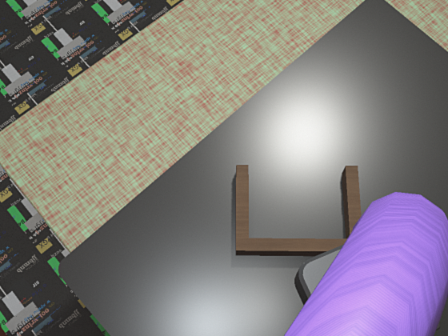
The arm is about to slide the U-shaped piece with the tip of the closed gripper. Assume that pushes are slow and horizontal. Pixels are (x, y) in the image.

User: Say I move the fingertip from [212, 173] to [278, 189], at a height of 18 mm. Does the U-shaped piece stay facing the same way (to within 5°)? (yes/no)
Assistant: no
